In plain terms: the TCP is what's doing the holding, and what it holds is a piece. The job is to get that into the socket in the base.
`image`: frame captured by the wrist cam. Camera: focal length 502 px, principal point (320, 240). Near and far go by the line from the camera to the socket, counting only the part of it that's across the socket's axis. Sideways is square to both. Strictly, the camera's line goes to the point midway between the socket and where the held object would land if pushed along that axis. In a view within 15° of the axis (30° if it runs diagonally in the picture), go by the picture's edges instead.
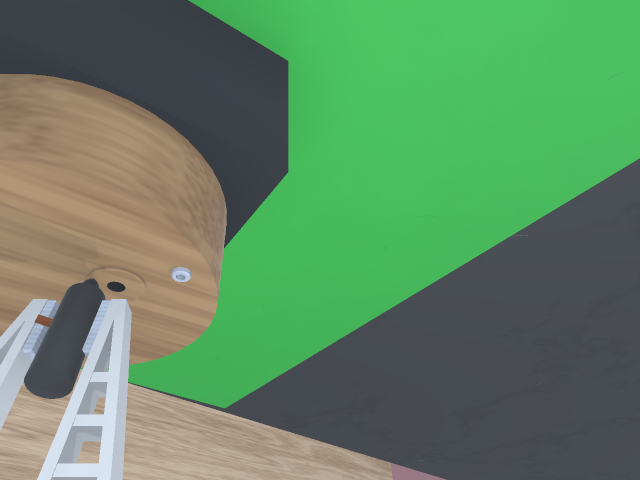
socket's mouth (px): (116, 286)
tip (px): (92, 282)
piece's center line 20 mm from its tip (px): (69, 336)
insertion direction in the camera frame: [-0.04, -0.75, 0.66]
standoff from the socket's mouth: 1 mm
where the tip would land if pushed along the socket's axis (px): (93, 278)

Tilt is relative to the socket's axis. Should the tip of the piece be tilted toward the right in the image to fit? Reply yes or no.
no

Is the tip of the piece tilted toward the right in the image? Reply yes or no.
yes

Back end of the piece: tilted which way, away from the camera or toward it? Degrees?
Toward the camera, 17°

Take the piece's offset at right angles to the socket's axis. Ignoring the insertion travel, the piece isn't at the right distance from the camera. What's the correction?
Move it farther from the camera.

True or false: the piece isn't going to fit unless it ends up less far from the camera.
False
